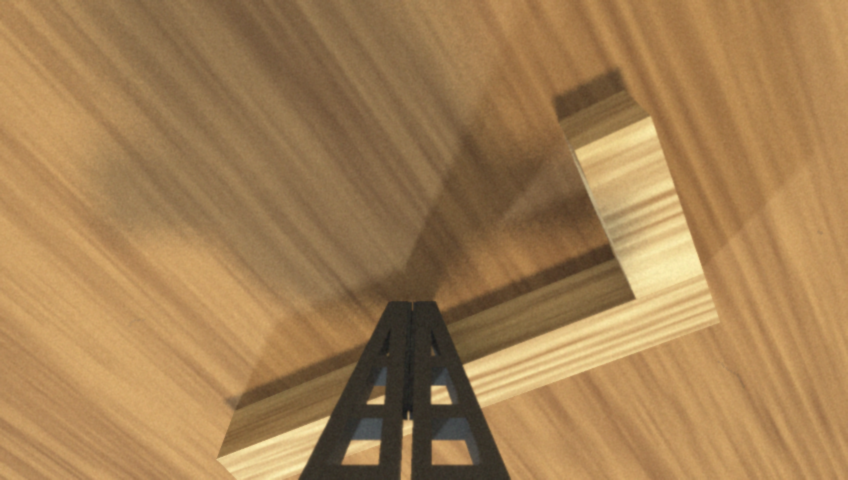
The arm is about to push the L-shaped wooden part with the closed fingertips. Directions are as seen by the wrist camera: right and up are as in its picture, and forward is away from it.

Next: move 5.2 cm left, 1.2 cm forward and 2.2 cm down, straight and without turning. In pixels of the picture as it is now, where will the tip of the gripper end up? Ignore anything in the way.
(211, 387)

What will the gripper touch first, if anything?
Nothing

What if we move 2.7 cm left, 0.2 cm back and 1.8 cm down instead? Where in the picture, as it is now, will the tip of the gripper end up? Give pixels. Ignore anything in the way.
(297, 387)
